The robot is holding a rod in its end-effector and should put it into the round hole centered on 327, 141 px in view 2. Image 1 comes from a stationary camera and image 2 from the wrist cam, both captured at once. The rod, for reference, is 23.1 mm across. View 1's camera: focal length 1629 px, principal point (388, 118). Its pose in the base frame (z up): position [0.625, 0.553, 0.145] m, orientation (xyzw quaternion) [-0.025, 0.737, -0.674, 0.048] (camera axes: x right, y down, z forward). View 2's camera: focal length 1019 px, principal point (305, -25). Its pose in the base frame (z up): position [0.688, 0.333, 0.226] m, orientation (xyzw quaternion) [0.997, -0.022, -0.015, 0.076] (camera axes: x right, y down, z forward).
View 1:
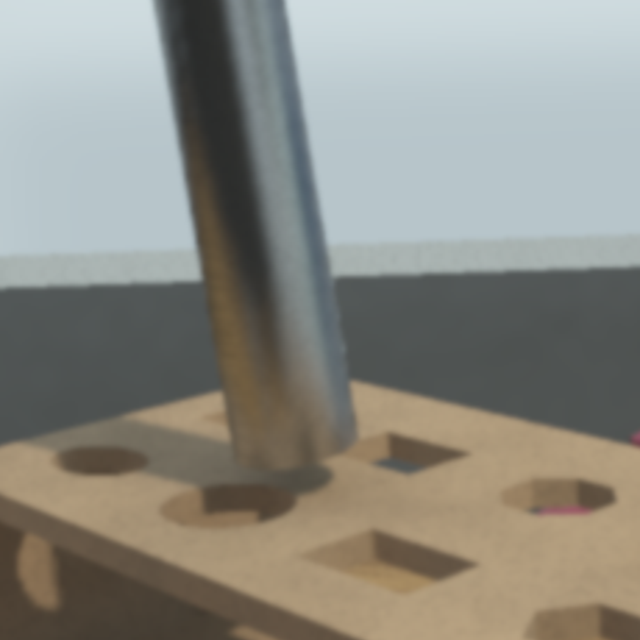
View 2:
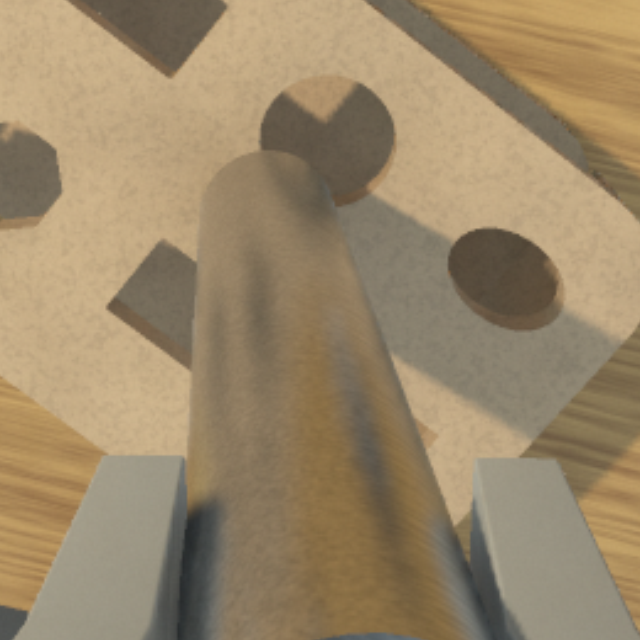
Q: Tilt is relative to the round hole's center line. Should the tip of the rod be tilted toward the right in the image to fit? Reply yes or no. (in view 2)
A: yes

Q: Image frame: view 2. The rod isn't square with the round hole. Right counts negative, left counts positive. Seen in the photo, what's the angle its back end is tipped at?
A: -6°

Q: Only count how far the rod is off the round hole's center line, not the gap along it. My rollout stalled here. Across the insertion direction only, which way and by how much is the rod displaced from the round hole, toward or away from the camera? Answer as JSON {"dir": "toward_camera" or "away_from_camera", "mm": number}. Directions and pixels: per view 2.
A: {"dir": "away_from_camera", "mm": 11.8}

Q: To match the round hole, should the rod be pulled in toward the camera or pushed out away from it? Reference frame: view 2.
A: Pulled in

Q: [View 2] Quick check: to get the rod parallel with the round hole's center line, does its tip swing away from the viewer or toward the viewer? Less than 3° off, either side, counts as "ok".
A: Toward

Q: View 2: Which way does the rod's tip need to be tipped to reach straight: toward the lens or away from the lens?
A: Toward the lens, by 4°.

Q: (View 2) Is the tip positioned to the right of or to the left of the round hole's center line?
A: Left

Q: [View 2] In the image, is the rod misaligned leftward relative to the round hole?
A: Yes
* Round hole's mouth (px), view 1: (228, 505)
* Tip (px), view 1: (296, 445)
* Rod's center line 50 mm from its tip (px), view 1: (249, 178)
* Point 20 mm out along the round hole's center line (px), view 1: (223, 394)
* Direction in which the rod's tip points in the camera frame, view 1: [0.16, 0.98, 0.14]
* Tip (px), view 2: (266, 216)
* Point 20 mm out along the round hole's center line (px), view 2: (326, 181)
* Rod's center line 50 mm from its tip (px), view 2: (287, 347)
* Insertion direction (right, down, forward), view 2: [0.03, -0.15, 0.99]
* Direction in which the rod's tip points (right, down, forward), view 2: [-0.09, -0.09, 0.99]
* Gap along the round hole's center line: 7.6 mm
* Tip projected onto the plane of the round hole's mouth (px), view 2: (269, 200)
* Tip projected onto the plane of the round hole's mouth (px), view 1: (298, 486)
